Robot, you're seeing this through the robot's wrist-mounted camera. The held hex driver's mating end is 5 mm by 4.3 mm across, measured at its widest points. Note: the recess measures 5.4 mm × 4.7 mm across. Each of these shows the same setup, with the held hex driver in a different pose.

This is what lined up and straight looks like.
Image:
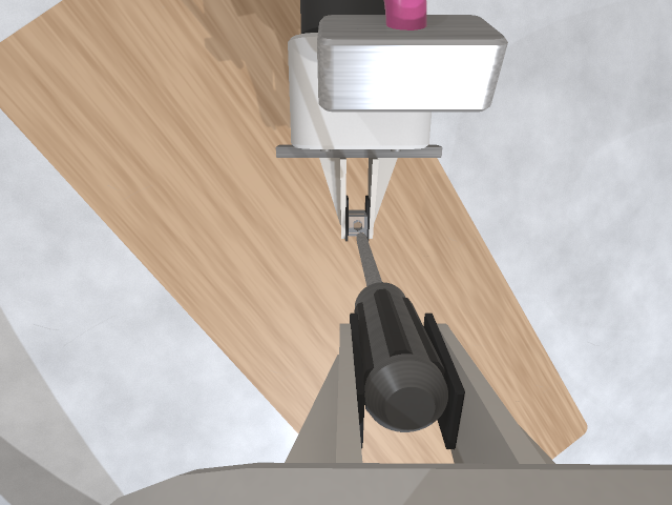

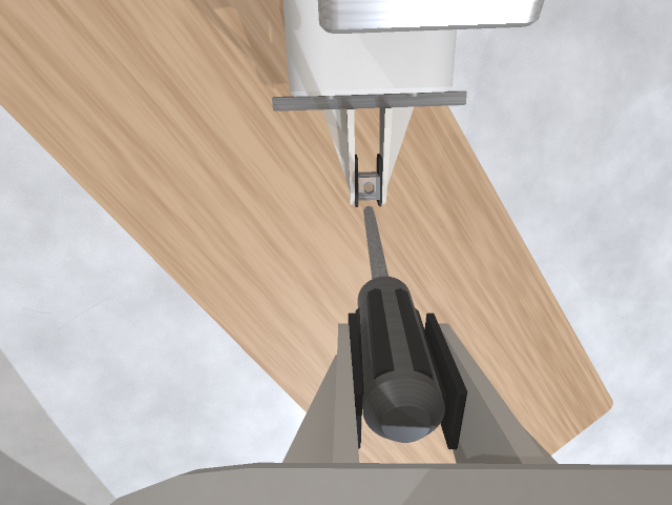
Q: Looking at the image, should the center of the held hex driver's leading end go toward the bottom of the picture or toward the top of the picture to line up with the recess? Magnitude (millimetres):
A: 9.3 mm up
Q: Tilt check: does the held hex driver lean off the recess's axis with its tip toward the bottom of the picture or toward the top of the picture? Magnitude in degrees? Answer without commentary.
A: 4 deg up
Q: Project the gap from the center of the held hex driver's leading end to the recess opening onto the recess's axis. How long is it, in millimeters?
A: Hard to tell from nearly end-on: roughly 0 to 8 mm. A side view would help.

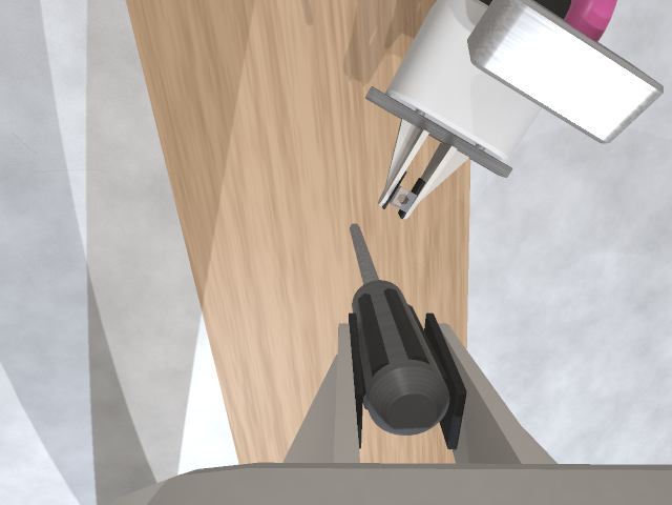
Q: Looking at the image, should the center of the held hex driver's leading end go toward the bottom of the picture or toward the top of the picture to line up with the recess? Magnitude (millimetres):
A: 9.6 mm up
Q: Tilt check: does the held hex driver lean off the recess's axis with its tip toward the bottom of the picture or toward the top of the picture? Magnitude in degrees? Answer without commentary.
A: 3 deg up
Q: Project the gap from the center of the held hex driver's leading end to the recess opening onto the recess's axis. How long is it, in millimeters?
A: Hard to tell from nearly end-on: roughly 9 to 31 mm. A side view would help.
